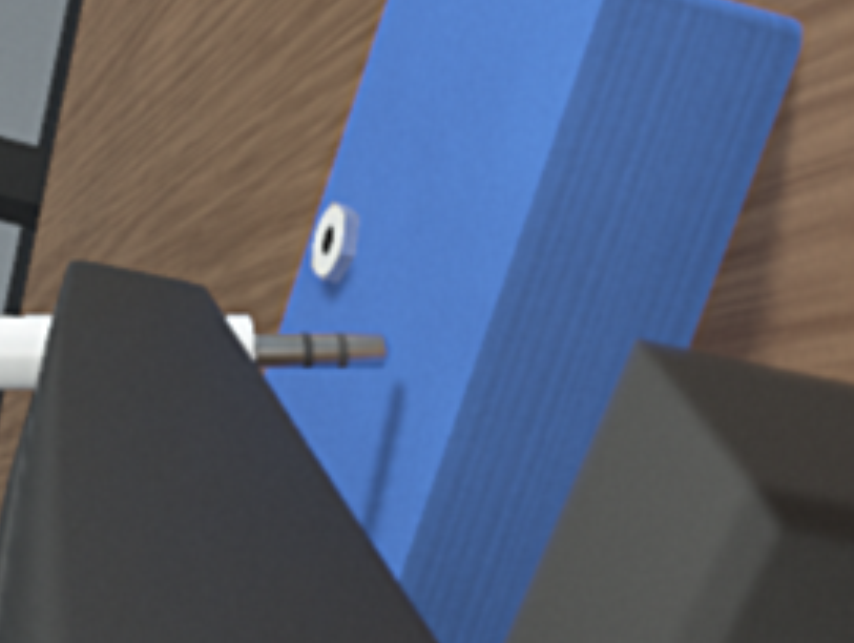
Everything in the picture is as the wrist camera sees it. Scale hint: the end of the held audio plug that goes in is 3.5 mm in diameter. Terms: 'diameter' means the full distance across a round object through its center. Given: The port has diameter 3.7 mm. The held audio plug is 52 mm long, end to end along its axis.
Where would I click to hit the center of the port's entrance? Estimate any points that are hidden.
(328, 240)
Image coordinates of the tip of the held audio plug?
(385, 350)
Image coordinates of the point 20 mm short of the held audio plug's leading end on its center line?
(189, 351)
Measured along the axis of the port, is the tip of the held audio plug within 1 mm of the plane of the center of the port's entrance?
Yes
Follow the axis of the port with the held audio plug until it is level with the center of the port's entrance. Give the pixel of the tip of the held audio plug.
(390, 351)
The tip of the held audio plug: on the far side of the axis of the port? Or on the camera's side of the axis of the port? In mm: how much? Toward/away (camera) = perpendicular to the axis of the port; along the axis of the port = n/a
23.4 mm to the camera's side
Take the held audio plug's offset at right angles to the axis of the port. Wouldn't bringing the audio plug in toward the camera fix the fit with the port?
No
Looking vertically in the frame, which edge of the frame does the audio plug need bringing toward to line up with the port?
The top edge
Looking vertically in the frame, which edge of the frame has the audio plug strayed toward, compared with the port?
The bottom edge
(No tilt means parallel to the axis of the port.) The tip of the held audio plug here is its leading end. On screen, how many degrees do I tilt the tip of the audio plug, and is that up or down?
14°, down
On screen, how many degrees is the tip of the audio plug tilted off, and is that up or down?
14°, up
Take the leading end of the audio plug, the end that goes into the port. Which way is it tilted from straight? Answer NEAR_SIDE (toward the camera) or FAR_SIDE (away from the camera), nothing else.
NEAR_SIDE
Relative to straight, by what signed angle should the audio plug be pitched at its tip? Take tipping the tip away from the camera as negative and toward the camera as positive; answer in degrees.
-8°
